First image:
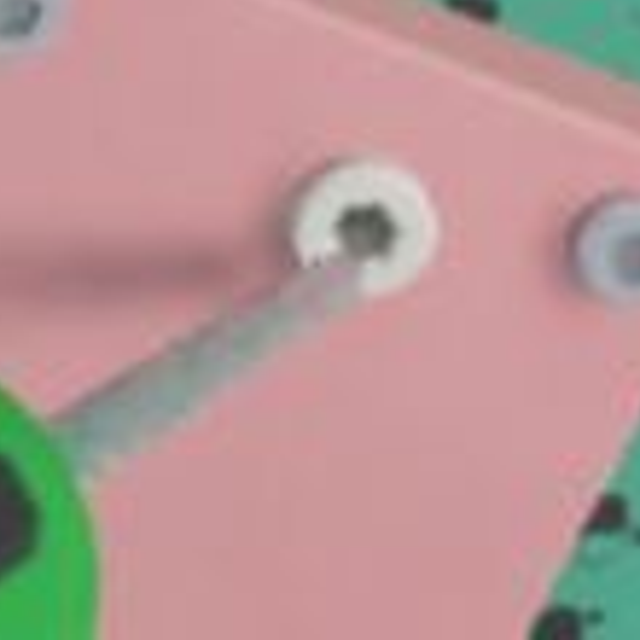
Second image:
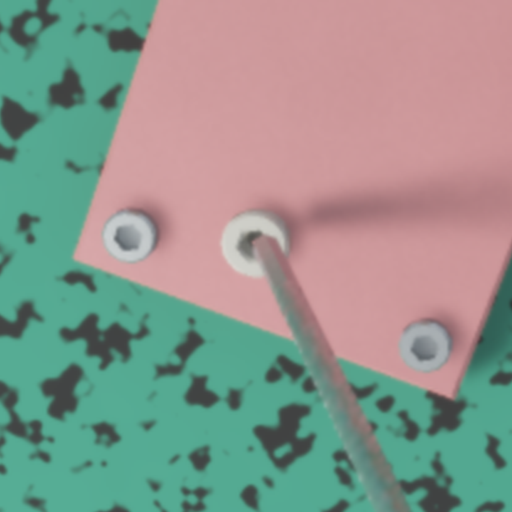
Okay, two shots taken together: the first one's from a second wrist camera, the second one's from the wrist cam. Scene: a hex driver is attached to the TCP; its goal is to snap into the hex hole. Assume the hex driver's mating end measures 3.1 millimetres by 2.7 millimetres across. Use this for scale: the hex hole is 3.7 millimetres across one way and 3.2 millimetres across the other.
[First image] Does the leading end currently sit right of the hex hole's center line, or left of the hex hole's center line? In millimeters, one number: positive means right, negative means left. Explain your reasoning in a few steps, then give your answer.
Leading end at (339, 277), hex hole at (363, 236)
Gap along the axis ≈ 2.8 mm
Pushed straight in, it lands at (330, 249)
Its miss has a component of 35.6 px left
Scale that way ≈ 19.14 px/mm
Offset = 35.6 / 19.14 = 1.9 mm
=> -1.9
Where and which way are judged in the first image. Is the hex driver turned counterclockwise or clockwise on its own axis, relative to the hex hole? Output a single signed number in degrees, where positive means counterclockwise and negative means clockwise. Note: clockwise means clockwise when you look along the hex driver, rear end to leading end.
+22
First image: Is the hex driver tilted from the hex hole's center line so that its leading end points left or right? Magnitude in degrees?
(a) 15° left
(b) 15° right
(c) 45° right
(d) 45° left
b
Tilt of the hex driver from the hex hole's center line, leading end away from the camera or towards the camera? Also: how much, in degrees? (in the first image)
27° away
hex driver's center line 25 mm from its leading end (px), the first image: (215, 357)
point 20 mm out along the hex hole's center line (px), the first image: (439, 453)
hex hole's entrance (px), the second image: (254, 245)
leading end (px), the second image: (264, 244)
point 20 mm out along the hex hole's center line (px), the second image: (216, 292)
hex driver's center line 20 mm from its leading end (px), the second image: (313, 345)
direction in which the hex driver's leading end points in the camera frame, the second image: [-0.43, -0.53, 0.73]
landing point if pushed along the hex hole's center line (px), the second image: (269, 238)
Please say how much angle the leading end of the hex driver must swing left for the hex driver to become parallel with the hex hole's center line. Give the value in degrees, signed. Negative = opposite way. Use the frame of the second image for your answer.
-23
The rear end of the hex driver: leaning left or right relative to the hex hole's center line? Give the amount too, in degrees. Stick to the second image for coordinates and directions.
23° right
